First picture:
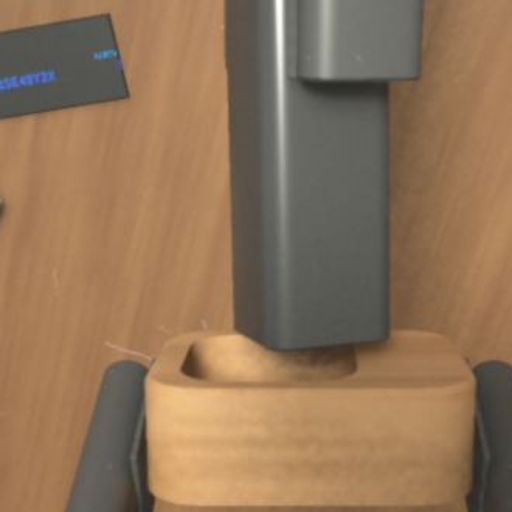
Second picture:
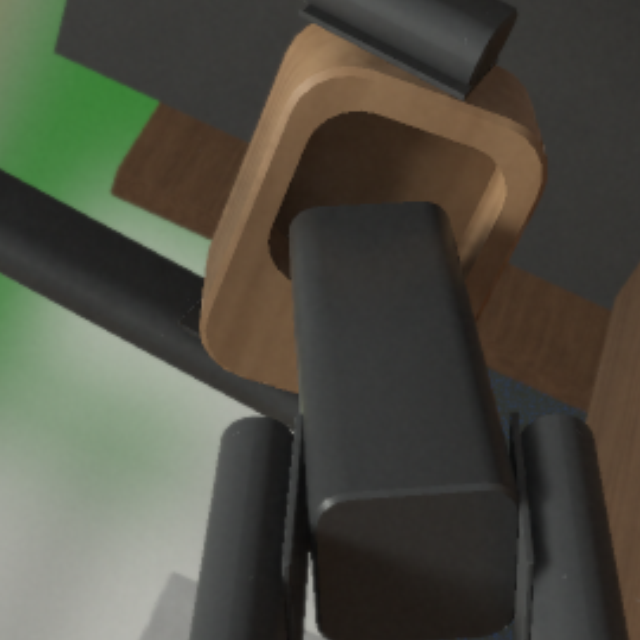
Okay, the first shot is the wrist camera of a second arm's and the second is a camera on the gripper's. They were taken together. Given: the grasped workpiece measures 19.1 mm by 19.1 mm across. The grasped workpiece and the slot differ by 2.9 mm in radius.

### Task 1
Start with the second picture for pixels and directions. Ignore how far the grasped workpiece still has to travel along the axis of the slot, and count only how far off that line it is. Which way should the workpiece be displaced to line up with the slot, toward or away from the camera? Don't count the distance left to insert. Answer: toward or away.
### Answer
toward

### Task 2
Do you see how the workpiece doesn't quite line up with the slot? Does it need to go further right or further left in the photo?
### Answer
It needs to go further right.

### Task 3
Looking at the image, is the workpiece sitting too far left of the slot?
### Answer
Yes

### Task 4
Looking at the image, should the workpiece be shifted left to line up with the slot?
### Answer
No

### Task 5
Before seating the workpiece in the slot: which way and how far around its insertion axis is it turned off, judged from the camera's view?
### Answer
counterclockwise 23°

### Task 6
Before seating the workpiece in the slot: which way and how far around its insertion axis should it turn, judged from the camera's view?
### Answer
clockwise 23°

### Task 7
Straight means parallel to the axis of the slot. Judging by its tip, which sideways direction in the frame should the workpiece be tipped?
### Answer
Right

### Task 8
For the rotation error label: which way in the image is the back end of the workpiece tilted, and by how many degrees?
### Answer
Right, 3°

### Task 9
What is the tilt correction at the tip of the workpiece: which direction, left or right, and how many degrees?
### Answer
Right, 3°
